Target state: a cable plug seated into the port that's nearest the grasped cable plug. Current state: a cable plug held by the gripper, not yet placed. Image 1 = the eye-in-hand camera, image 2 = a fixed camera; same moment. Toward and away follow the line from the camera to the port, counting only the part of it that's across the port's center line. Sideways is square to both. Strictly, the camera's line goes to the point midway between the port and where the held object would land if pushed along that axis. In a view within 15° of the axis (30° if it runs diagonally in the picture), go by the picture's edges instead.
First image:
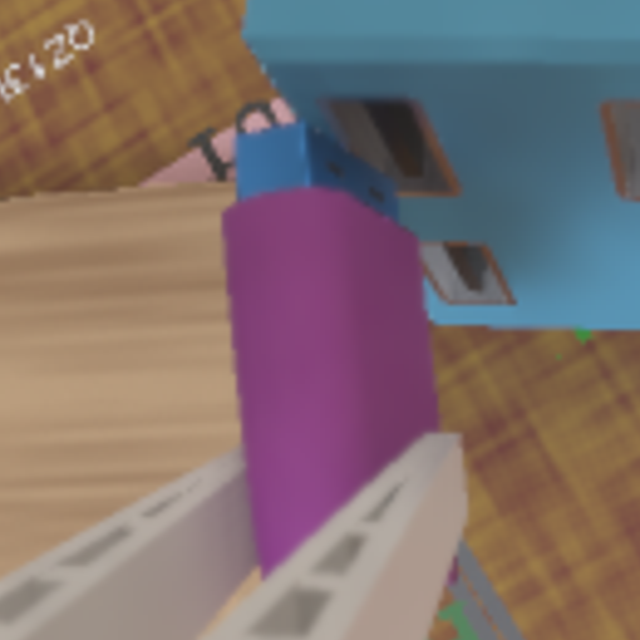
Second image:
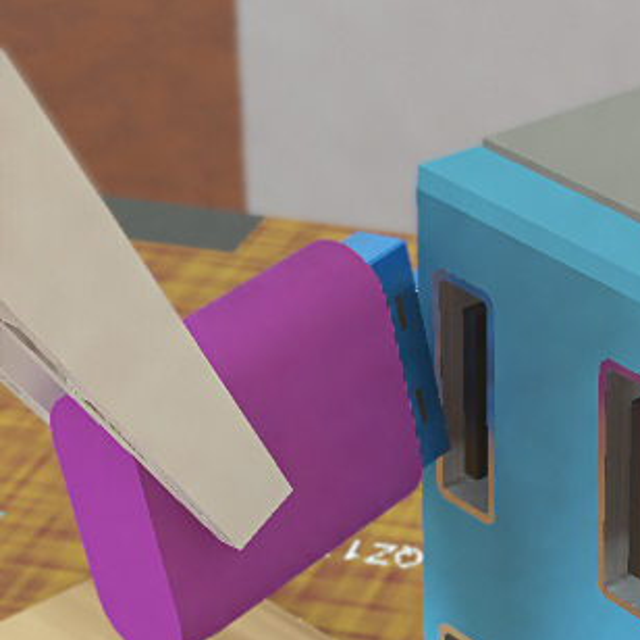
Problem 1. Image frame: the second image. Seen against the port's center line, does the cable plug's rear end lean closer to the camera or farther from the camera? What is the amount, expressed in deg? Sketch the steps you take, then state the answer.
If it were straight, the cable plug would be seen about 58° from end-on
It's seen about 53° from end-on
Its rear end leans 58 - 53 = 5° closer to the camera, so its leading end points farther from the camera
=> 5° closer
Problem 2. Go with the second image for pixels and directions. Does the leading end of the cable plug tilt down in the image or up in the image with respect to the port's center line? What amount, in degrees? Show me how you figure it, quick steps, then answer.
Leading end at (405, 341)
30 mm back along its center line: (215, 466)
If it were straight, that would be at (180, 426)
The difference has a component of 49.8 px down in the image
At about 9.45 px/mm, that's 49.8 / 9.45 = 5.3 mm
Its rear end leans asin(5.3 / 30) = 10° that way, so its leading end points up in the image
=> 10° up
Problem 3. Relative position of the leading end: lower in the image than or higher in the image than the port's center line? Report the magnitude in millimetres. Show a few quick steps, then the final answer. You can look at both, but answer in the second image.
Leading end at (405, 341), port at (464, 397)
Gap along the axis ≈ 3.3 mm
Pushed straight in, it lands at (428, 332)
Its miss has a component of 74.0 px up in the image
Scale that way ≈ 8.74 px/mm
Offset = 74.0 / 8.74 = 8.5 mm
=> 8.5 mm higher
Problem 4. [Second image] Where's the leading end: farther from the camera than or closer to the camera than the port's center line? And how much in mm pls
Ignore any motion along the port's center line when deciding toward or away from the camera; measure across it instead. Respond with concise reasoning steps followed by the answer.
The second image: leading end at (405, 341), port at (464, 397)
The first image: leading end at (319, 159), port at (393, 149)
Let g be the gap along the axis, d the offset away from the second image's camera, and s the offset downward in the second image
s ≈ -8.5 mm
In the second image it looks 3.8 mm out along the axis: 0.84 g + 0.55 d + 0.01 s = 3.8
In the first image it looks -7.6 mm across the axis (right is positive): -0.67 d + 0.74 s = -7.6
Solving: g = 3.3 mm, d = 2.0 mm
=> 2.0 mm farther
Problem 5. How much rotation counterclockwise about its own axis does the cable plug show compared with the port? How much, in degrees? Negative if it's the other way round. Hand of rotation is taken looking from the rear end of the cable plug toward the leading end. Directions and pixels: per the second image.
8
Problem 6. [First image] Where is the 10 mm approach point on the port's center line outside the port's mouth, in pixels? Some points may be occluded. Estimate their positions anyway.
(384, 240)
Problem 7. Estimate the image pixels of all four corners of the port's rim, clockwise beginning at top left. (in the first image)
(325, 99), (408, 100), (453, 192), (381, 191)
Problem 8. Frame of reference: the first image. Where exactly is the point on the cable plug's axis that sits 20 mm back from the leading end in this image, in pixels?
(337, 352)
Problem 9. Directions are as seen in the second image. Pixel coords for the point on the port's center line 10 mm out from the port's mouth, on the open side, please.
(394, 426)
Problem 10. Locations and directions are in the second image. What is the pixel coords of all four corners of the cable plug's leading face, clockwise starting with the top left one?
(357, 229), (407, 239), (452, 449), (404, 437)
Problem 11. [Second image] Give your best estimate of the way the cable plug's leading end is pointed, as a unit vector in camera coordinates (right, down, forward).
[0.56, -0.42, 0.72]
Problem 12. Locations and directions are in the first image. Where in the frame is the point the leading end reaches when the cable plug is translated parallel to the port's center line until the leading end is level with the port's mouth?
(322, 128)
